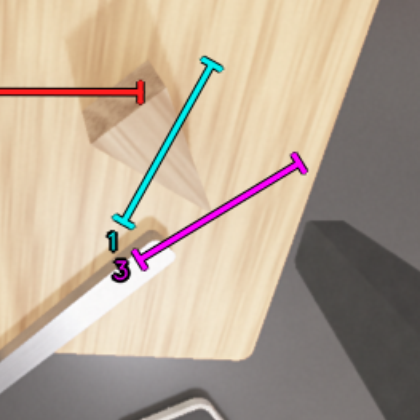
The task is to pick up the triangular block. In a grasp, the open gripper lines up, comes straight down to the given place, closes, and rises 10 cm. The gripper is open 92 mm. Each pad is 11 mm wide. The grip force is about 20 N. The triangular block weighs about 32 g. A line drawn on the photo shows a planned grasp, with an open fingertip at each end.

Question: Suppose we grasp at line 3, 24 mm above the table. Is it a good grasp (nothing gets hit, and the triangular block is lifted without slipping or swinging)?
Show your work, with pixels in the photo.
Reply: Open fingertips: (139, 259) and (299, 163)
Way in: clear.
Between the pads: nothing. They close 5 mm to the side of it.
Answer: No
